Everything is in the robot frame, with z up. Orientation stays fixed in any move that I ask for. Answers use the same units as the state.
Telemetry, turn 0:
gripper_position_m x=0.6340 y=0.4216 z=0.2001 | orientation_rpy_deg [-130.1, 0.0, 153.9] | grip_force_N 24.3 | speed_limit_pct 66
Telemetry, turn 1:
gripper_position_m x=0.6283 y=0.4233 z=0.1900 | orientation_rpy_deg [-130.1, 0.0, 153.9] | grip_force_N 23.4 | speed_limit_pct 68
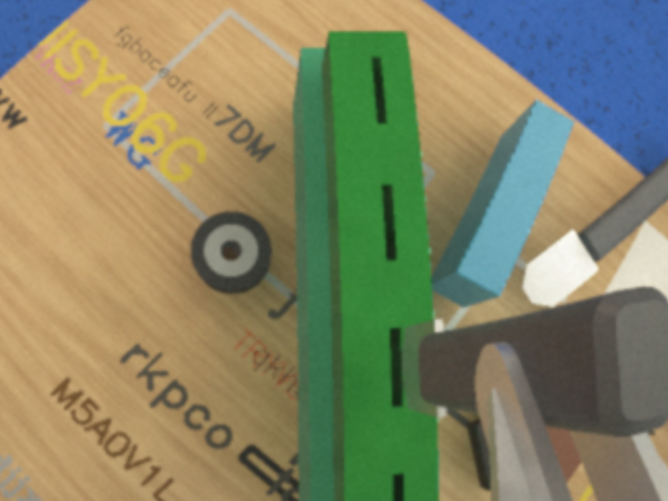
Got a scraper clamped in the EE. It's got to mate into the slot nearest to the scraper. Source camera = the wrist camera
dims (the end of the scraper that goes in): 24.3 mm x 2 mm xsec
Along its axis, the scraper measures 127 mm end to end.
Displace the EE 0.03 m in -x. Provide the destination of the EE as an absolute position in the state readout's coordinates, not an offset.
x=0.5983 y=0.4233 z=0.1900

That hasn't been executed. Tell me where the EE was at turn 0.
x=0.6340 y=0.4216 z=0.2001
